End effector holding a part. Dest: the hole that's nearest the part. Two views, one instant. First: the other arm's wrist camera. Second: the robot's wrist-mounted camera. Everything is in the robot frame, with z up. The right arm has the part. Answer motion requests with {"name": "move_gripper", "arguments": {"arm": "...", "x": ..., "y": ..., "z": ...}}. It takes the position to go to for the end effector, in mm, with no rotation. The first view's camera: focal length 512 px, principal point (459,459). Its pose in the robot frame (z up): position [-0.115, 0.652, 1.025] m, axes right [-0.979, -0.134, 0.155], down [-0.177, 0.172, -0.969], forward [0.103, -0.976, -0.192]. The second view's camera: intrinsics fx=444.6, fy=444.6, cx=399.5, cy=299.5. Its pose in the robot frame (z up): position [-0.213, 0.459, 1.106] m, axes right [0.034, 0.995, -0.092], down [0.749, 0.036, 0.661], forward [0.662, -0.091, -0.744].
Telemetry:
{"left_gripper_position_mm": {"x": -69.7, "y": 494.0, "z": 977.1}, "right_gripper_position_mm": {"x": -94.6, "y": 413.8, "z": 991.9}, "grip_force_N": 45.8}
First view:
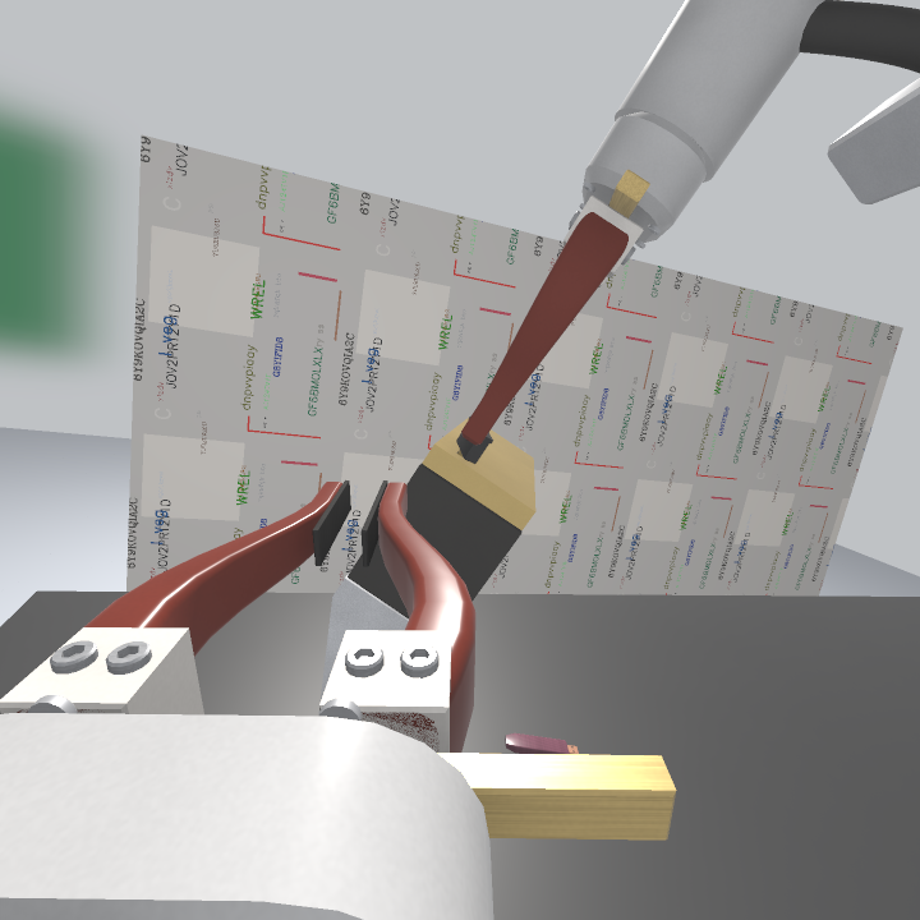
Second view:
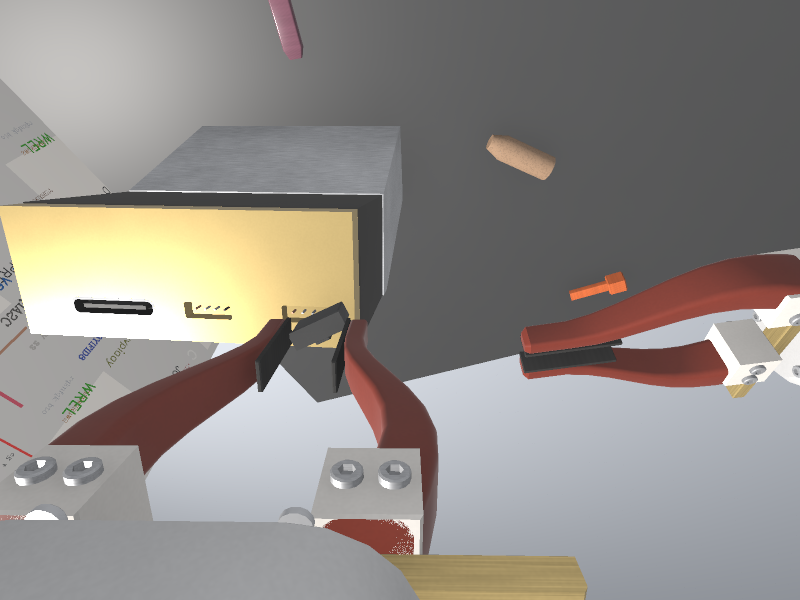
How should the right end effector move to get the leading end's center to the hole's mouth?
{"name": "move_gripper", "arguments": {"arm": "right", "x": -94.0, "y": 405.9, "z": 989.7}}
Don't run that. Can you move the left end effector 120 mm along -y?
{"name": "move_gripper", "arguments": {"arm": "left", "x": -69.7, "y": 374.0, "z": 977.1}}
